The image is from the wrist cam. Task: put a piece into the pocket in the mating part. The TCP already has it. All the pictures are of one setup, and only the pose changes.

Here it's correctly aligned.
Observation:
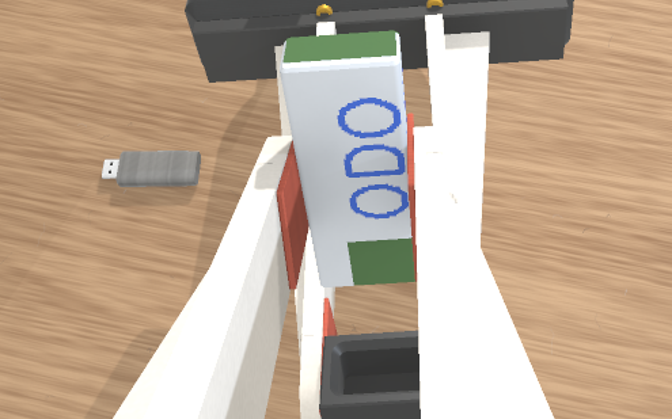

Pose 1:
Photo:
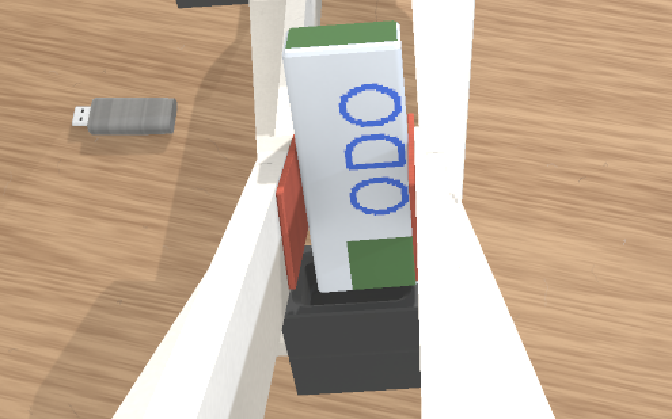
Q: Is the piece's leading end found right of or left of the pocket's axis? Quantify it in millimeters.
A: 2.9 mm right
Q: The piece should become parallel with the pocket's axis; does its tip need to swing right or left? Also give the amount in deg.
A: 1° right
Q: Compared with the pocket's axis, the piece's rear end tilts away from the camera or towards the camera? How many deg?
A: 5° away
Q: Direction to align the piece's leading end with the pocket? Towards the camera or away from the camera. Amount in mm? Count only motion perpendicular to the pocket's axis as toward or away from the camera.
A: 1.6 mm away

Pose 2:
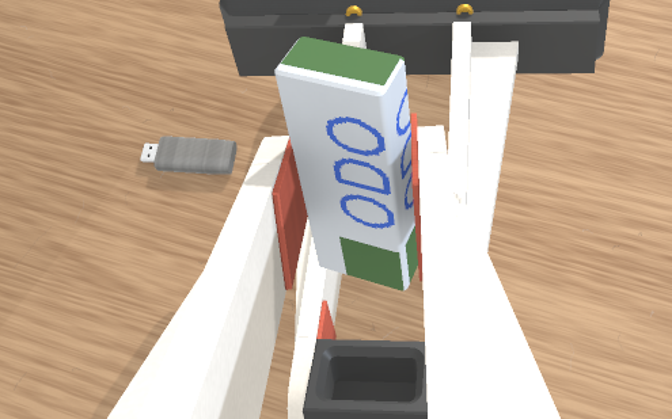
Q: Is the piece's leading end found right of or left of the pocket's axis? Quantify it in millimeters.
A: 3.1 mm right
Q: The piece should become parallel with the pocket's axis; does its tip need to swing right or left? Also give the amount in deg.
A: 1° left
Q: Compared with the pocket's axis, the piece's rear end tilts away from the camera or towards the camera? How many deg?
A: 5° towards
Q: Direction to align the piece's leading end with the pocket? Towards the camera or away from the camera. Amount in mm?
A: 2.4 mm towards

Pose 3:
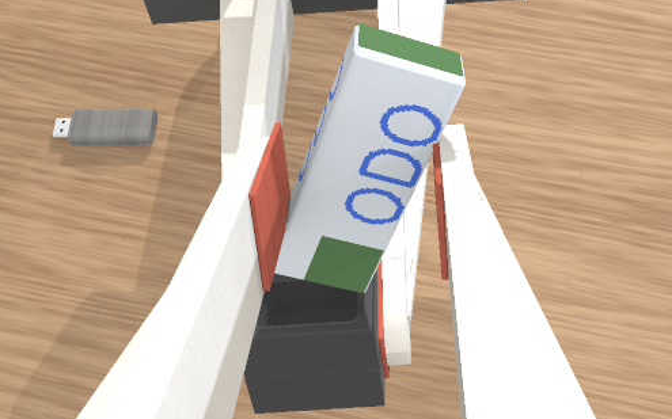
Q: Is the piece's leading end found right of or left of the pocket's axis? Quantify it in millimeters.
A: 3.3 mm right
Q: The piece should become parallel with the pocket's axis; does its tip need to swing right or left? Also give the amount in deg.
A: 24° right

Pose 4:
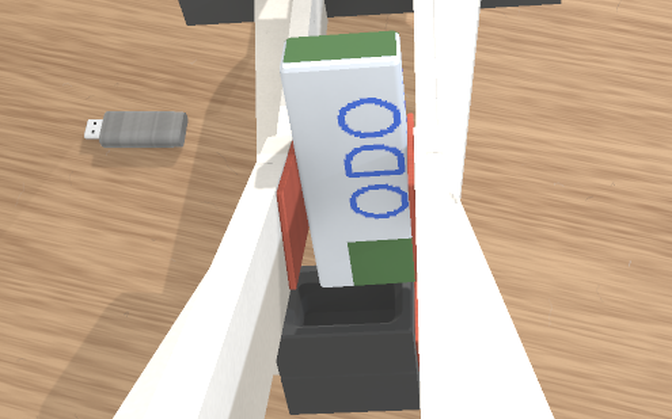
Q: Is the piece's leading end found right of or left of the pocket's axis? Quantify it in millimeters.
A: 5.5 mm right
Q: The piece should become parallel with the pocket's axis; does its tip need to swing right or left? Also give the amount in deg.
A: 0°
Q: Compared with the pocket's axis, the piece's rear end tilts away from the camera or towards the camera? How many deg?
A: 1° towards
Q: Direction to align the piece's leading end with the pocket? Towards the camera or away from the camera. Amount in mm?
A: 1.1 mm towards

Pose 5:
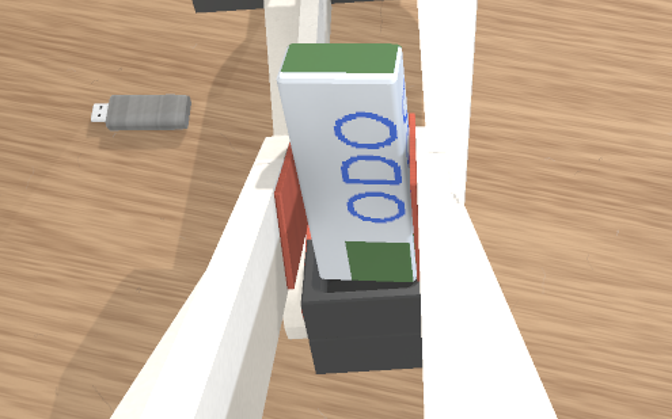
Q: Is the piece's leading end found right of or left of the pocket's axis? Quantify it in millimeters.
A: 0.9 mm right
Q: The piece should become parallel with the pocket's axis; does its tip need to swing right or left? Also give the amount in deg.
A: 1° left
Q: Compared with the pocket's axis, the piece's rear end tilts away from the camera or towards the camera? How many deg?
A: 4° towards
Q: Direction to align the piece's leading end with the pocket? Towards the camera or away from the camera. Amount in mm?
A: 8.8 mm away

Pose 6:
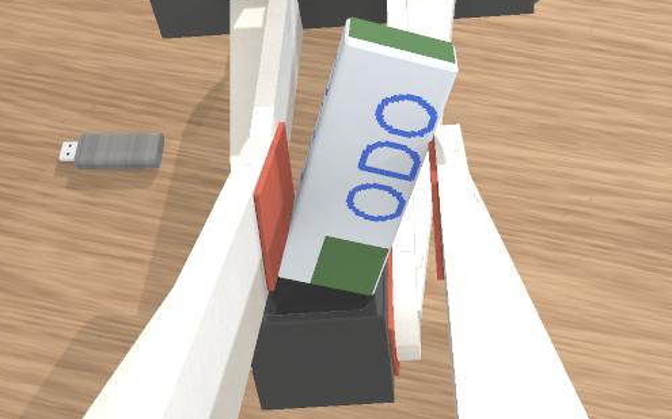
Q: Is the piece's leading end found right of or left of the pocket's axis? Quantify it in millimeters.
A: 2.3 mm right
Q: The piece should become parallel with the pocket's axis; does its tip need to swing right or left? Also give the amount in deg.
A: 21° right
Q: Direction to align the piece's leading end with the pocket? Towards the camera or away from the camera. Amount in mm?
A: 1.5 mm away
